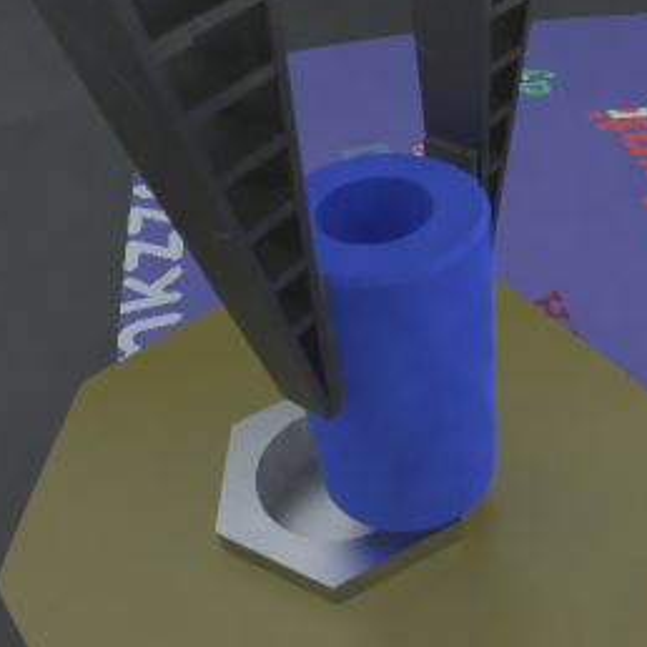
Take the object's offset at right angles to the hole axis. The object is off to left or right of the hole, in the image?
Right

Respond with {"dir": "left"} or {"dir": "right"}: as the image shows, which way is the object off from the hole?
{"dir": "right"}

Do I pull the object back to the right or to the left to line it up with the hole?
left

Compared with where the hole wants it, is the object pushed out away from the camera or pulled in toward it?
Pulled in
